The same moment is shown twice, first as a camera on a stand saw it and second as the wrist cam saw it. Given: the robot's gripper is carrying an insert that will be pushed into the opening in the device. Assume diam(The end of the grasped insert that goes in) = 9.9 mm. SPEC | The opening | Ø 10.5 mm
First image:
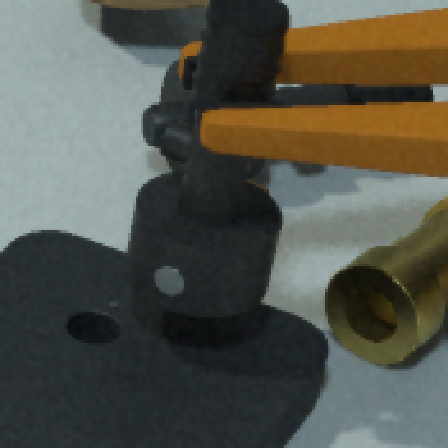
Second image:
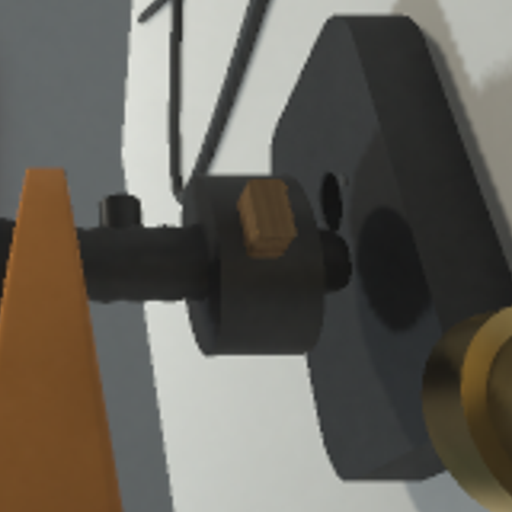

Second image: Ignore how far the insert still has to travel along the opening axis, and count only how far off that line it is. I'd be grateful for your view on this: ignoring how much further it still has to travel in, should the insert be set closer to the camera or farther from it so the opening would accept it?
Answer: farther

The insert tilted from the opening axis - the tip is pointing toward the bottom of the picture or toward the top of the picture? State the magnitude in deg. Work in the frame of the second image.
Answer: 1 deg up

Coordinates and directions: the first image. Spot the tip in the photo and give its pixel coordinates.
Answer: (189, 308)

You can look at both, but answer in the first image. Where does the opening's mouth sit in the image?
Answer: (94, 327)

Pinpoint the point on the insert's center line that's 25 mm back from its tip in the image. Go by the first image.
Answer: (211, 199)

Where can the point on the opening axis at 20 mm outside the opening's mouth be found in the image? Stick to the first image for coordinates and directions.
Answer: (105, 242)

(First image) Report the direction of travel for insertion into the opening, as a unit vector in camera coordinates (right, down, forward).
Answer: [-0.03, 0.76, 0.65]

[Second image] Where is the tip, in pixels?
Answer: (340, 260)

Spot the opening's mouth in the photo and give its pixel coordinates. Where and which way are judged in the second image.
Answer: (330, 202)

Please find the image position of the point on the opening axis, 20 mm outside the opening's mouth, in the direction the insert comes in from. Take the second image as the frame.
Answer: (219, 202)

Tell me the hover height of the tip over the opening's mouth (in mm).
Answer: 4.6

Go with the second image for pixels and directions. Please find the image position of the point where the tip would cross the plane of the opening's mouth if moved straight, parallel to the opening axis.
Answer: (370, 260)

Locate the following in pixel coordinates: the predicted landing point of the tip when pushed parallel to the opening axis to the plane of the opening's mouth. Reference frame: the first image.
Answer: (186, 327)
